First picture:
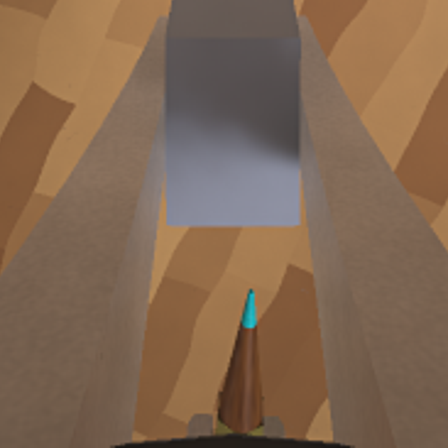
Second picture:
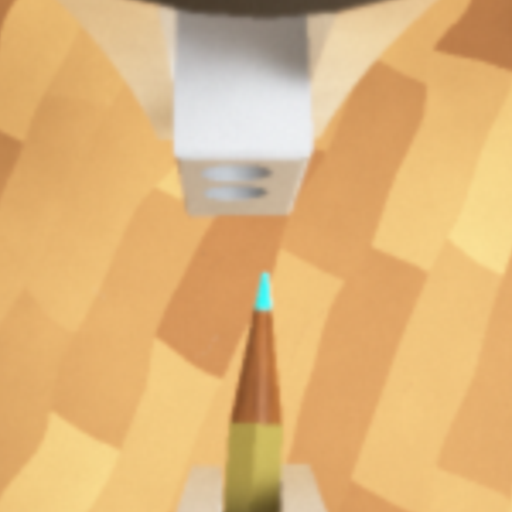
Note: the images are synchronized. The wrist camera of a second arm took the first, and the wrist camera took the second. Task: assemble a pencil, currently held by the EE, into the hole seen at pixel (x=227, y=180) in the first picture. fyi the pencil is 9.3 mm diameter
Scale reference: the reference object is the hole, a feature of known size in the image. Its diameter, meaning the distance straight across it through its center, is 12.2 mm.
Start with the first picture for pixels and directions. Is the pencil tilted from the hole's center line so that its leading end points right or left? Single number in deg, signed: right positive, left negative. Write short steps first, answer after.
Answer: Leading end at (251, 291)
20 mm back along its center line: (241, 397)
If it were straight, that would be at (251, 396)
The difference has a component of 9.2 px left
At about 5.59 px/mm, that's 9.2 / 5.59 = 1.6 mm
Its back end leans asin(1.6 / 20) = 5° that way, so its leading end points right
Final answer: 5
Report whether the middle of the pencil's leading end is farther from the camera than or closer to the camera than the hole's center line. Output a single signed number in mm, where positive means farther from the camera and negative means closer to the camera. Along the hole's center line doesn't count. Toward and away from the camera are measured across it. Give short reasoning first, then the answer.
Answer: The first picture: leading end at (251, 291), hole at (227, 180)
The second picture: leading end at (264, 273), hole at (236, 173)
Let g be the gap along the axis, d the offset away from the first picture's camera, and s the offset to the right in the first picture
s ≈ 4.3 mm
In the first picture it looks 16.3 mm out along the axis: 0.79 g - 0.62 d + 0.01 s = 16.3
In the second picture it looks 15.8 mm out along the axis: 0.97 g + 0.23 d = 15.8
Solving: g = 17.3 mm, d = -4.2 mm
Final answer: -4.2
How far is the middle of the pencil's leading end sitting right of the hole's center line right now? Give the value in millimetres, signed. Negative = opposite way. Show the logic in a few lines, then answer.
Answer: Leading end at (251, 291), hole at (227, 180)
Gap along the axis ≈ 17.3 mm
Pushed straight in, it lands at (251, 198)
Its miss has a component of 23.9 px right
Scale that way ≈ 5.6 px/mm
Offset = 23.9 / 5.6 = 4.3 mm
Final answer: 4.3
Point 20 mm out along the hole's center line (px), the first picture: (227, 283)
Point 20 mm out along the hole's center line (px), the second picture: (238, 295)
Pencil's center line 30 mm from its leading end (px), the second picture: (252, 481)
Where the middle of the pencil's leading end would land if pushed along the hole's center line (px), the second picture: (262, 167)
